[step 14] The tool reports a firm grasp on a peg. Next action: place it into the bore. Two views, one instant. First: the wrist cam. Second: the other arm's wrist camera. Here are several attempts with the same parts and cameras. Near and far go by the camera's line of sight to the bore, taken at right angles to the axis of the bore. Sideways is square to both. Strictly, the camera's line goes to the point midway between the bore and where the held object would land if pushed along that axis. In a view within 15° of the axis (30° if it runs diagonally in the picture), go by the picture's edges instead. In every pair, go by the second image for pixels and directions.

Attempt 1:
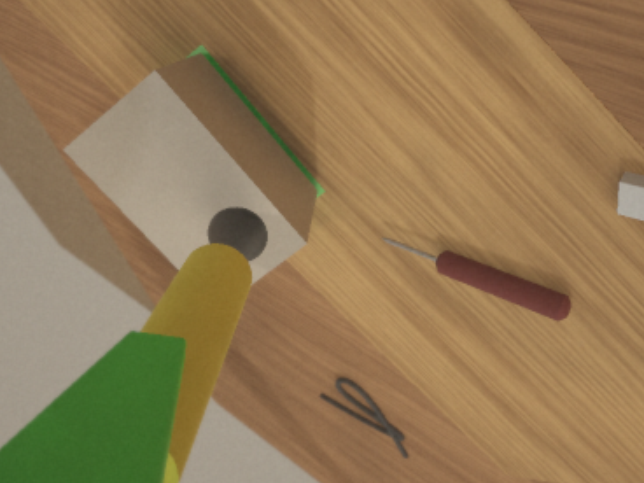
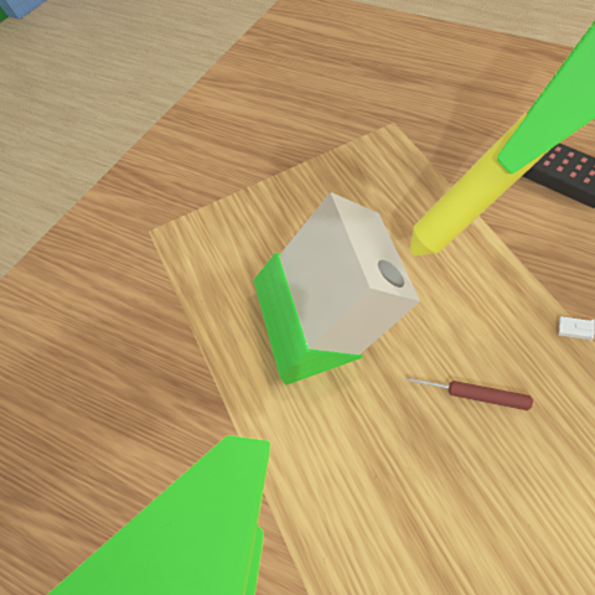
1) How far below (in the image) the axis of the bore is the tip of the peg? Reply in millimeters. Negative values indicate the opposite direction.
0
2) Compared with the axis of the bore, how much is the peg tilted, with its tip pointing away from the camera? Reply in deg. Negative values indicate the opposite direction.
0
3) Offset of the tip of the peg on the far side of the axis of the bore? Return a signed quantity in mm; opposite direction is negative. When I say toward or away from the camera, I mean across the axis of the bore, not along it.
0
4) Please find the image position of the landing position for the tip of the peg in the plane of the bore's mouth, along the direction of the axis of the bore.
(391, 273)

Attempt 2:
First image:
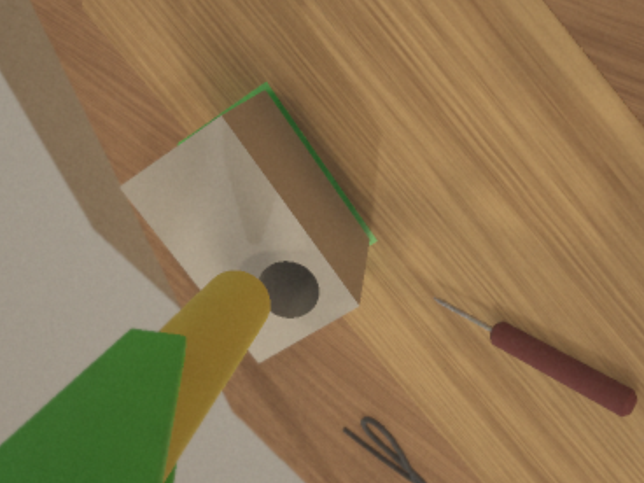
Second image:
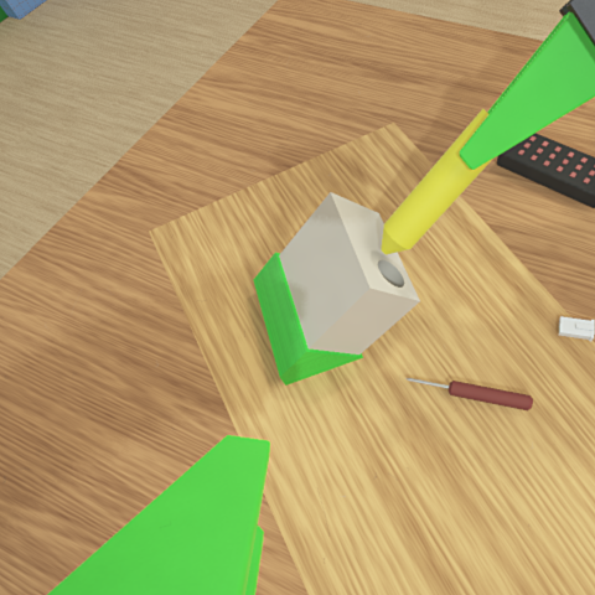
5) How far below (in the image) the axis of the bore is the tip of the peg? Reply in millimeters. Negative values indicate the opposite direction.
-13
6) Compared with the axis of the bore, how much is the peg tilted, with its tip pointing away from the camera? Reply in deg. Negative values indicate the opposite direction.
-6
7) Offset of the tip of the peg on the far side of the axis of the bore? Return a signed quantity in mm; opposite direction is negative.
0
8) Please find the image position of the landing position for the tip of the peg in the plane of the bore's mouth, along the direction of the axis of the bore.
(376, 259)

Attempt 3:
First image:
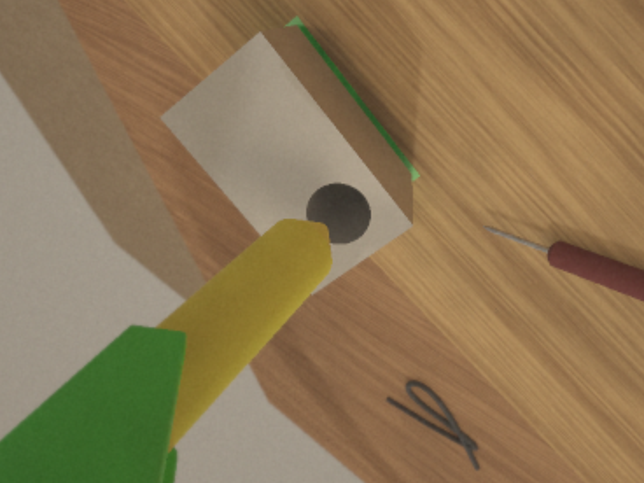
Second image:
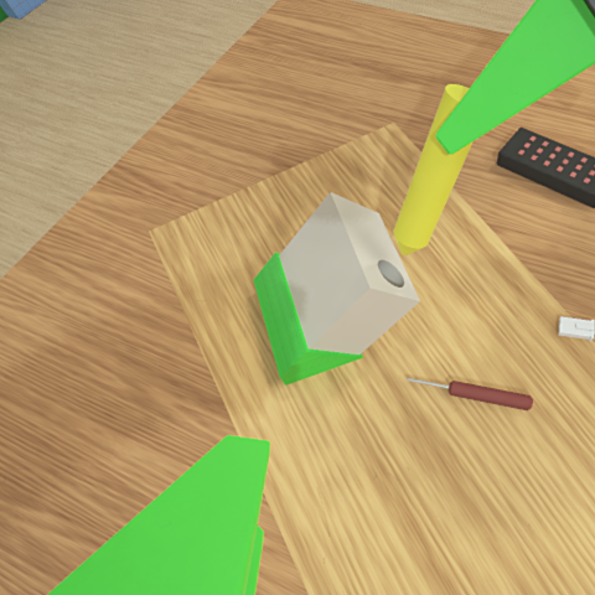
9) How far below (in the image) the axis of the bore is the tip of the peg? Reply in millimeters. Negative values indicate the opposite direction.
-4
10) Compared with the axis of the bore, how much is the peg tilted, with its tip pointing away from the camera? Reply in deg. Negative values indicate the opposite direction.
16
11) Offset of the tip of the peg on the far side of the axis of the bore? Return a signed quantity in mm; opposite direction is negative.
0
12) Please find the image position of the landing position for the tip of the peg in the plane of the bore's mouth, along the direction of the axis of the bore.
(387, 269)

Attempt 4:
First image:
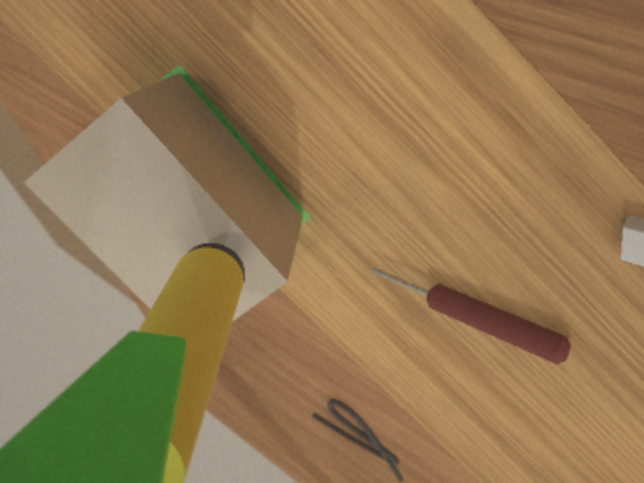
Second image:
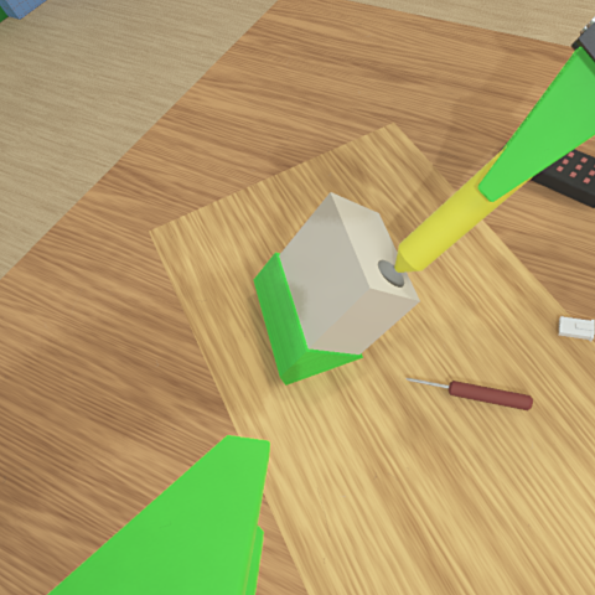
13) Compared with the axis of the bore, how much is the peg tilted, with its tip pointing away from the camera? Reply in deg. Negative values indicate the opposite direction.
-2
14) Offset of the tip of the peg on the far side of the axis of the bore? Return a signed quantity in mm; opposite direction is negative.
5
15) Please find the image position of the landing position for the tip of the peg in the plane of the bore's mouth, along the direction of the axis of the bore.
(394, 272)
